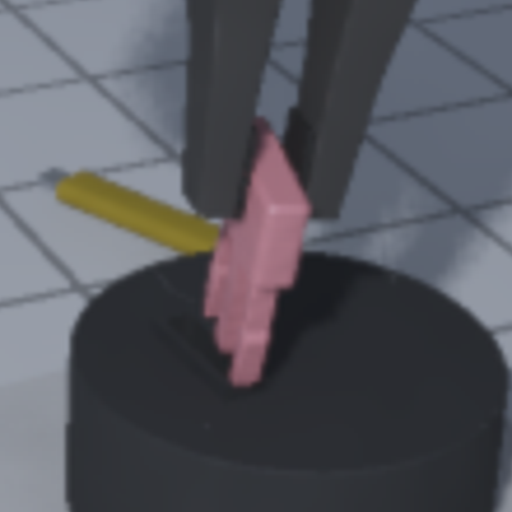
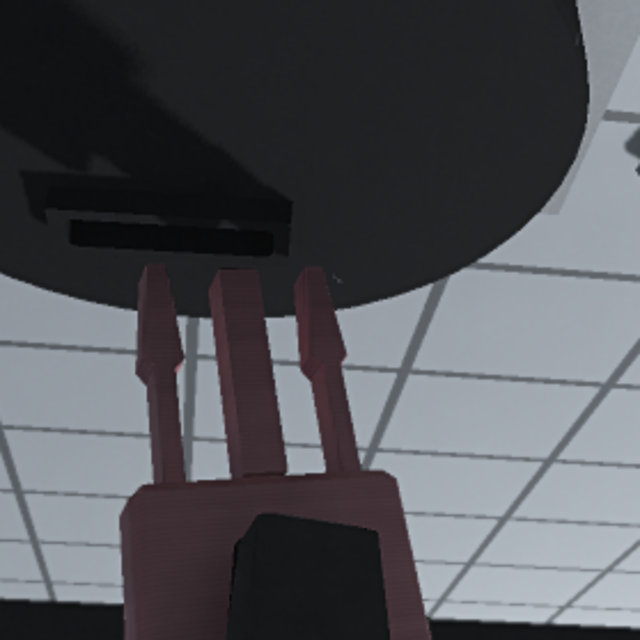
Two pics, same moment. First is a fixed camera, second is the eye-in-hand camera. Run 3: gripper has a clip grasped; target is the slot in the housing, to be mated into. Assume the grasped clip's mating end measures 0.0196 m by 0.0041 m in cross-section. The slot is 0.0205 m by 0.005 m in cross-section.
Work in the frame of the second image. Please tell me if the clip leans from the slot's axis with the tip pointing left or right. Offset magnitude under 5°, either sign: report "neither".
left

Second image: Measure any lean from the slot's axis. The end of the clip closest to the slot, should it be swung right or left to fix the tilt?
It should be swung right.

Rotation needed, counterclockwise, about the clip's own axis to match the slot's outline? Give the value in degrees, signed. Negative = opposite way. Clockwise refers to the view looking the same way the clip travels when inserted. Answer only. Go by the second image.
+14

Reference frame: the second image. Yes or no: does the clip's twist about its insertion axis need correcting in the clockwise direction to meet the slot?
No

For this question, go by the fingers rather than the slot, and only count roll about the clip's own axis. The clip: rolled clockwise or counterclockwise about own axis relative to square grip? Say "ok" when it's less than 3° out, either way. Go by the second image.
ok
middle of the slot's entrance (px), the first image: x=209, y=346
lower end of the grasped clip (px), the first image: x=230, y=345
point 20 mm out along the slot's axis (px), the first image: x=216, y=236
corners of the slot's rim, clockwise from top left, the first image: x=164, y=319, x=190, y=313, x=256, y=373, x=228, y=380
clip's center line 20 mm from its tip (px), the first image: x=250, y=246
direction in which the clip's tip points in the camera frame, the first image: [-0.09, 0.82, 0.56]
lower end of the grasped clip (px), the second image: x=232, y=276
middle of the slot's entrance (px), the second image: x=170, y=238
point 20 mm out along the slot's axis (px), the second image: x=143, y=432
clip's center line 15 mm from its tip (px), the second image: x=252, y=421
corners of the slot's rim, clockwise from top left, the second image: x=62, y=218, x=274, y=231, x=272, y=257, x=68, y=245
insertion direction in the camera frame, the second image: [0.01, -0.78, 0.62]
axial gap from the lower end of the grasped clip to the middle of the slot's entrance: 3.7 mm
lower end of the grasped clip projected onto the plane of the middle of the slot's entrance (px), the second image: x=235, y=243
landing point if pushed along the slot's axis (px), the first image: x=229, y=365
